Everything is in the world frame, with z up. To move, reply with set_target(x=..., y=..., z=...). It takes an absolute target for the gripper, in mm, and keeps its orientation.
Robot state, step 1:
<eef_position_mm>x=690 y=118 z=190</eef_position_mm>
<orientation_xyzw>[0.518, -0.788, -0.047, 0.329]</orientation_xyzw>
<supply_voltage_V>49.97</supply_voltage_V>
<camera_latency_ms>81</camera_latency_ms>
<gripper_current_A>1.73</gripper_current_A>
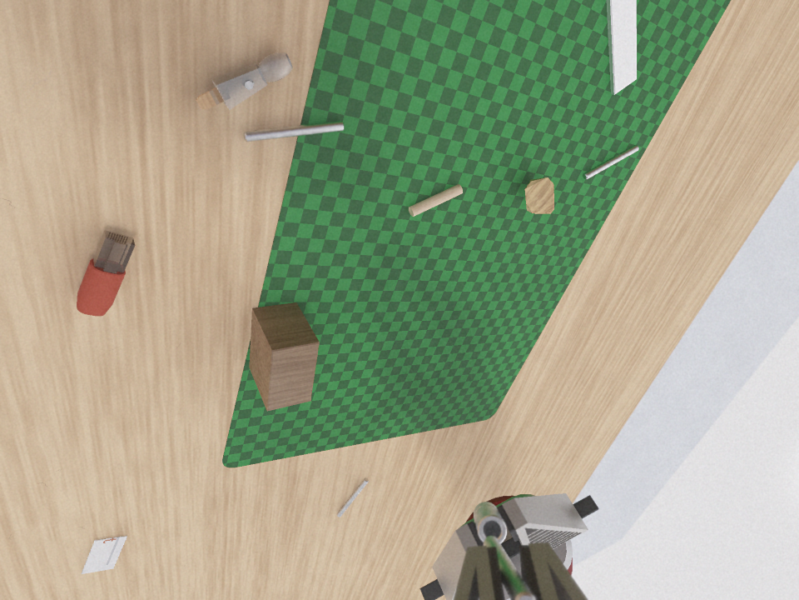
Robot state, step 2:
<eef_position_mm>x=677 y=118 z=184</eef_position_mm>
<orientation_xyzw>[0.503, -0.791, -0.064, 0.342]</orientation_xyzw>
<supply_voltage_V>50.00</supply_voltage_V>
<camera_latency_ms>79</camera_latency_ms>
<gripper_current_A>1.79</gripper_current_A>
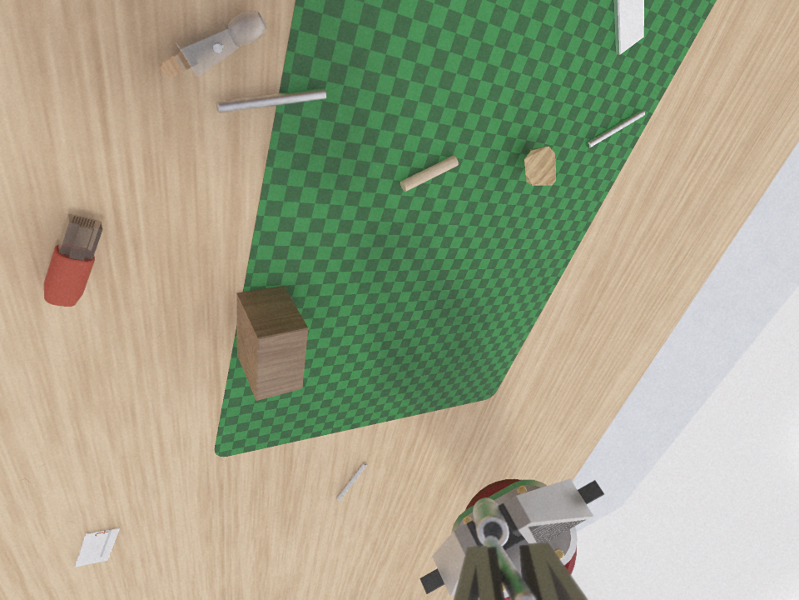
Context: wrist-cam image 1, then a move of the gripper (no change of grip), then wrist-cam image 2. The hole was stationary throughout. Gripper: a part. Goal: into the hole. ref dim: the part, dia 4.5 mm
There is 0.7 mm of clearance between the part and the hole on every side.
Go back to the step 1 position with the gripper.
set_target(x=690, y=118, z=190)
